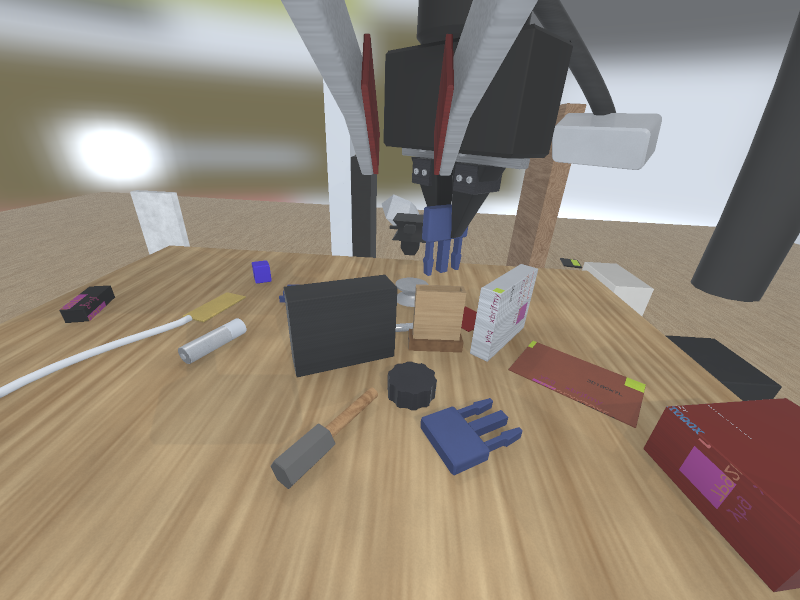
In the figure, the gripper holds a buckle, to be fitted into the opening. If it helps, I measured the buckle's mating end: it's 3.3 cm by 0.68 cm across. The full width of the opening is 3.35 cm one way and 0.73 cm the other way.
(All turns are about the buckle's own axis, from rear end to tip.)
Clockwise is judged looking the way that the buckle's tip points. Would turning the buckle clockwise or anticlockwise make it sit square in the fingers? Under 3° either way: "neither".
Anticlockwise
